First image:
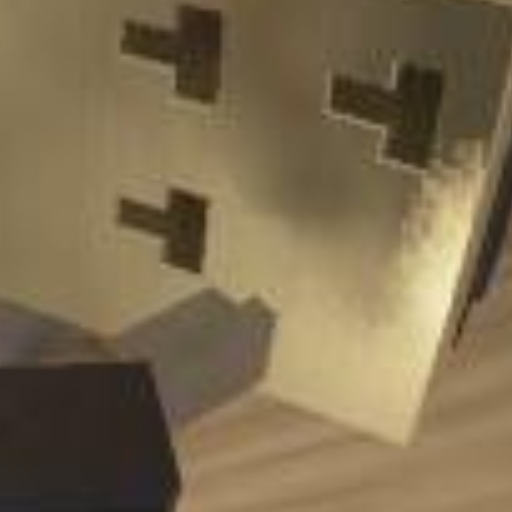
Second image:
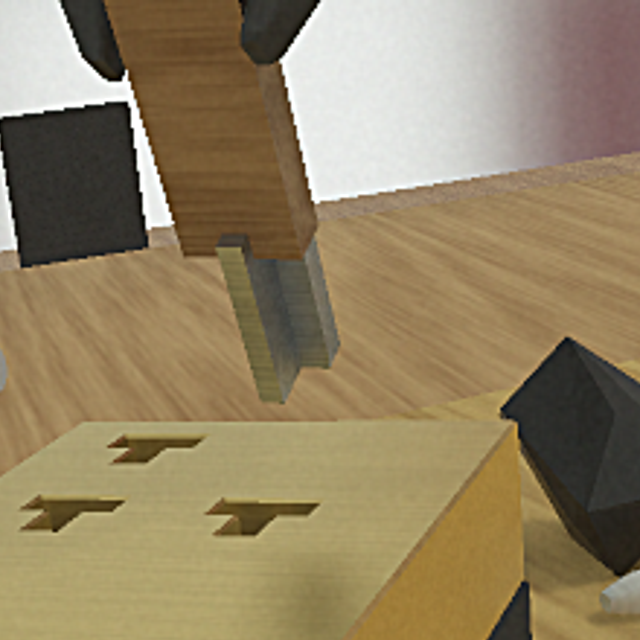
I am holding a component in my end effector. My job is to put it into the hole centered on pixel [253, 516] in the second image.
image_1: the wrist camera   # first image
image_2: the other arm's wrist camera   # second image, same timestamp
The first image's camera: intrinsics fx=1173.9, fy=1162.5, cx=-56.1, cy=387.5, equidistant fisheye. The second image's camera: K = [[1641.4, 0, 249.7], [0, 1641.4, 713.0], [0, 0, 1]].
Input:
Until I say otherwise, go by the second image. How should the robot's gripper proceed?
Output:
Swing the component's tail end 7.7 degrees to the right and 24.7 degrees further from the camera, pivoting on its leading end. Twist it 2.7 degrees anticlockwise, as seen from its tail end. Shift the component 5.2 mm to the left and 13.8 mm nearer to the camera. Then slide it straight in.
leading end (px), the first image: (242, 319)
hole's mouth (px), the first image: (158, 225)
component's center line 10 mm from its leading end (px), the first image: (168, 360)
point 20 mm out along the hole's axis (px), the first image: (77, 326)
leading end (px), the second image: (286, 374)
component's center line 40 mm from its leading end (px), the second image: (196, 40)
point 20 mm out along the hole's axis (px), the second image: (231, 328)
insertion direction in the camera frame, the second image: [0.11, 0.89, 0.43]
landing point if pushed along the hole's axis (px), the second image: (297, 471)
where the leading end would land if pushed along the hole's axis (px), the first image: (278, 261)
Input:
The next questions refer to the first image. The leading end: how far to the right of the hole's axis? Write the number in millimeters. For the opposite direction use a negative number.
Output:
13.4
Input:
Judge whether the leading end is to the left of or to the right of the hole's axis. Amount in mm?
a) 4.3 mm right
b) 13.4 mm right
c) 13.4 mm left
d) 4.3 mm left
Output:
b
